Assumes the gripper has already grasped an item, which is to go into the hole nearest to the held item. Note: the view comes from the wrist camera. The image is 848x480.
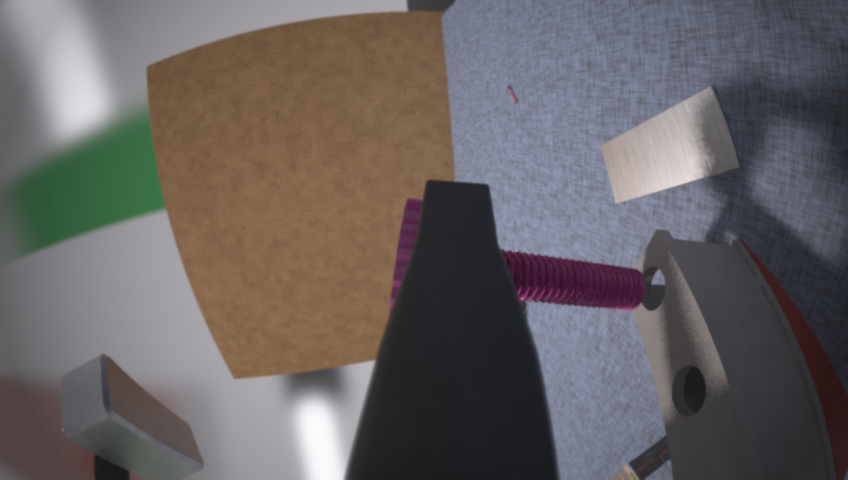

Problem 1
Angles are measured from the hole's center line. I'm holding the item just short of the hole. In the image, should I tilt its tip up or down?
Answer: Up
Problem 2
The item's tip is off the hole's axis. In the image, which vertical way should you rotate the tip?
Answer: Up
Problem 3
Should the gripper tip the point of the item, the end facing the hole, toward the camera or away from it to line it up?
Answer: Toward the camera
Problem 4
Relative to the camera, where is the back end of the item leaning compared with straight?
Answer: Toward the camera
